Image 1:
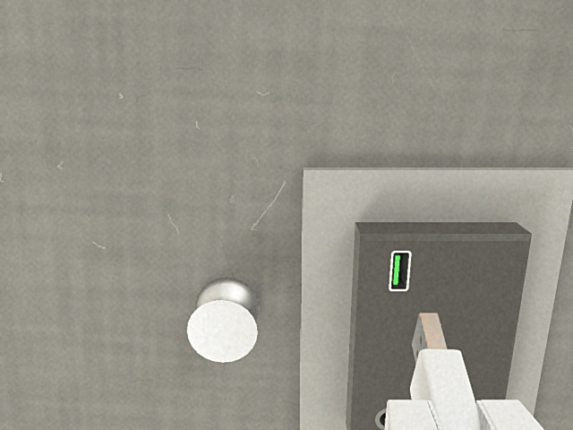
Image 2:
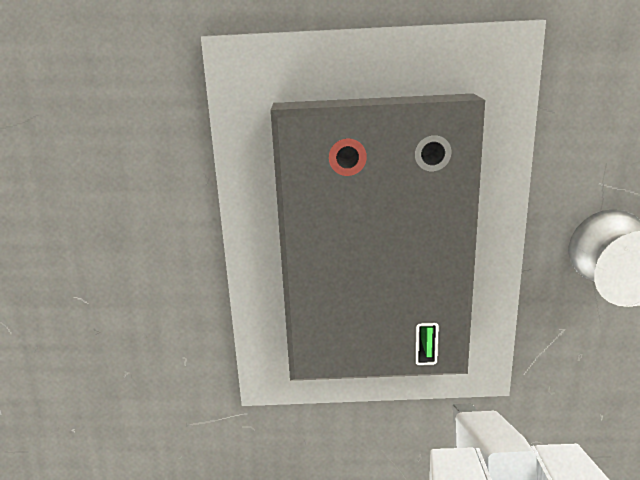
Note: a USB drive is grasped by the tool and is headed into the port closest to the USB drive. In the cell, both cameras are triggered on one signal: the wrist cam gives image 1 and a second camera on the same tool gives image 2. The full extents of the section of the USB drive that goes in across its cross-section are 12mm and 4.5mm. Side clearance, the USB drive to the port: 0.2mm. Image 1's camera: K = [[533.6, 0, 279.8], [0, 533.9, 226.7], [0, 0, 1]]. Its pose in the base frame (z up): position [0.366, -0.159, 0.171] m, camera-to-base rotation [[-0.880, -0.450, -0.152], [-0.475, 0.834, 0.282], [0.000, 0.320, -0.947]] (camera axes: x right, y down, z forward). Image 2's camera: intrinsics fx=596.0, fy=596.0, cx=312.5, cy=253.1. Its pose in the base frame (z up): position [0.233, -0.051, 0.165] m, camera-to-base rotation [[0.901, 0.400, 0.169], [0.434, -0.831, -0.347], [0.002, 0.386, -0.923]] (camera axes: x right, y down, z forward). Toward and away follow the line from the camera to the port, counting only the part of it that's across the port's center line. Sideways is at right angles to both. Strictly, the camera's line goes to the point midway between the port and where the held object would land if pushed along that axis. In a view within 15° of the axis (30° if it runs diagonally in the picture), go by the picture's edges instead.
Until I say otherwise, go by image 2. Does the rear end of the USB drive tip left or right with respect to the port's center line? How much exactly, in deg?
7.5 deg right
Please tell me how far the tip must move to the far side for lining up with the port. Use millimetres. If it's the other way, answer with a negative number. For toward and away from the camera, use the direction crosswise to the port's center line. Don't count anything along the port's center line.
-1
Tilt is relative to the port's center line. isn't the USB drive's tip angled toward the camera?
no
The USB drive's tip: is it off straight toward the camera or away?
Away, by 19.2°.
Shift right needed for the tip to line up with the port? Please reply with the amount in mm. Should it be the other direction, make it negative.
-2
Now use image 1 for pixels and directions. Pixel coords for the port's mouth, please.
(399, 271)
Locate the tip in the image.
(424, 328)
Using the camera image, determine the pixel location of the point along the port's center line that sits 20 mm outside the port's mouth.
(415, 300)
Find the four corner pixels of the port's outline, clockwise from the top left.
(393, 252), (409, 252), (406, 289), (390, 289)
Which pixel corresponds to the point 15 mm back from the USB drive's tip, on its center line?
(436, 380)
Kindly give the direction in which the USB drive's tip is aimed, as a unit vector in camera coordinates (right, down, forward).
[0.02, -0.63, 0.77]
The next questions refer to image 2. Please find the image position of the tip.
(463, 429)
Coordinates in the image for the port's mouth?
(426, 344)
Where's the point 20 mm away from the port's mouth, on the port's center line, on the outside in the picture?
(440, 385)
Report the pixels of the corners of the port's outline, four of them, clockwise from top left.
(418, 325), (436, 325), (434, 362), (417, 363)
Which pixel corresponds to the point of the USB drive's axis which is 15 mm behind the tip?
(482, 453)
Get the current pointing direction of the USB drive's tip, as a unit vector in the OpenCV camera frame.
[-0.01, -0.04, 1.00]
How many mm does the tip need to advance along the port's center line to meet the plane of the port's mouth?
37 mm
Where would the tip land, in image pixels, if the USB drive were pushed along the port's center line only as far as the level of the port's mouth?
(433, 345)
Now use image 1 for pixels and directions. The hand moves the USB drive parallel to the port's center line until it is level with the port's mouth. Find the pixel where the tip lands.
(394, 269)
